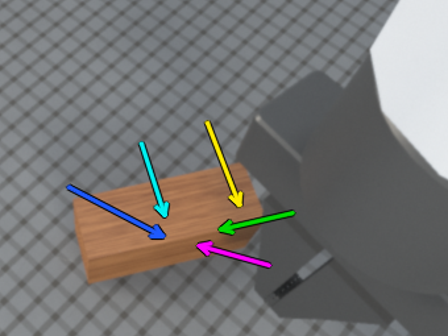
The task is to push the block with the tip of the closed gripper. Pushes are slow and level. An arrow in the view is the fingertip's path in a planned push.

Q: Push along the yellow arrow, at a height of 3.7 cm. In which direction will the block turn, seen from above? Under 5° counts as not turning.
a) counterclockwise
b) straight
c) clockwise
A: c
